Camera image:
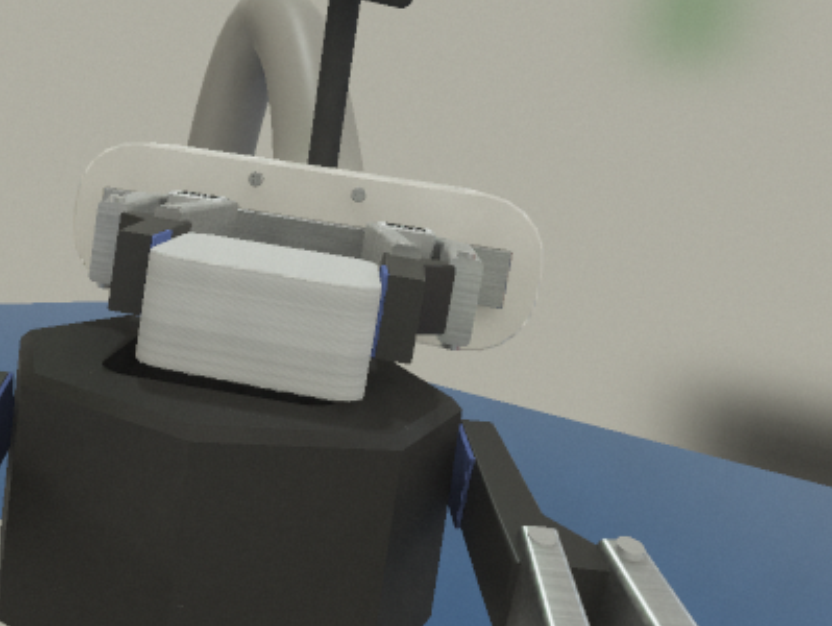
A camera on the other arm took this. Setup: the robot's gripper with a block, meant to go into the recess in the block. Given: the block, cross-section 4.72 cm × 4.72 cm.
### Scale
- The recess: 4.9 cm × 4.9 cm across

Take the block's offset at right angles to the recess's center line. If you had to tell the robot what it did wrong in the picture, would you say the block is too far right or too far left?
I'd say it's too far right.
